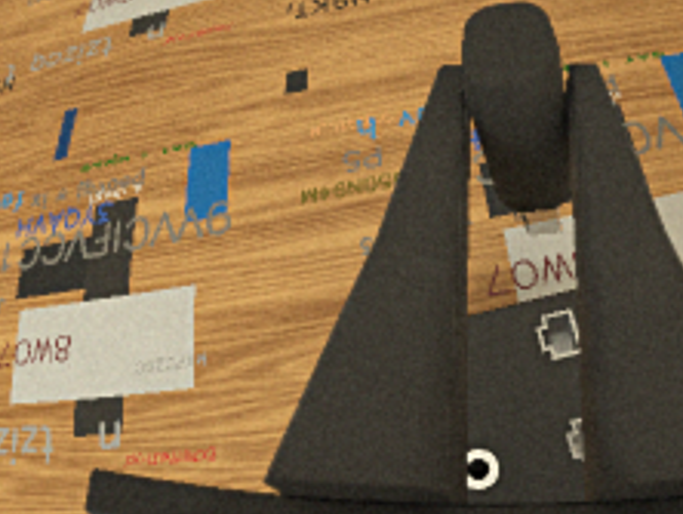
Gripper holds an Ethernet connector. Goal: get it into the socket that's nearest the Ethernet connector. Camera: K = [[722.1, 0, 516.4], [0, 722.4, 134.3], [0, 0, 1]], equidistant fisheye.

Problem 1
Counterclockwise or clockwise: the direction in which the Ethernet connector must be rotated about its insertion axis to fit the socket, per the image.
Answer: counterclockwise
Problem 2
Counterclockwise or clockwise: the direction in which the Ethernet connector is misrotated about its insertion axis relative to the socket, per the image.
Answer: clockwise
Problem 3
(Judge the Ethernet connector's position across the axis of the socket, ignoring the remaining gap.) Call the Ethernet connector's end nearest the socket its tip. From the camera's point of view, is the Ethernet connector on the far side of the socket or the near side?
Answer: The near side
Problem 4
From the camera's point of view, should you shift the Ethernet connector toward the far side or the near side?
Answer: The far side
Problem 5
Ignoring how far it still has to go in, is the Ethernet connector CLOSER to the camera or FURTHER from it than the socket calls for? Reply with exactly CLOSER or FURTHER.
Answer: CLOSER
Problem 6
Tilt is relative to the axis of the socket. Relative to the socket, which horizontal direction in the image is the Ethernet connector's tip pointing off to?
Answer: Right
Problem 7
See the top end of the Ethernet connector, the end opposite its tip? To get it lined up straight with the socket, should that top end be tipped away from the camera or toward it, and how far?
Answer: Away from the camera, 2 degrees.
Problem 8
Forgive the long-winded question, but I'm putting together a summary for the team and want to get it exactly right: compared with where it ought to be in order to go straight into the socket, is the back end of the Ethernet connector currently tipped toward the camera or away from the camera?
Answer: Toward
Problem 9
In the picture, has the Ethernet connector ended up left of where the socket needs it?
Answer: Yes
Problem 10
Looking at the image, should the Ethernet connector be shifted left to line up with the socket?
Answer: No
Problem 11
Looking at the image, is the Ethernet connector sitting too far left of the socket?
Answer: Yes
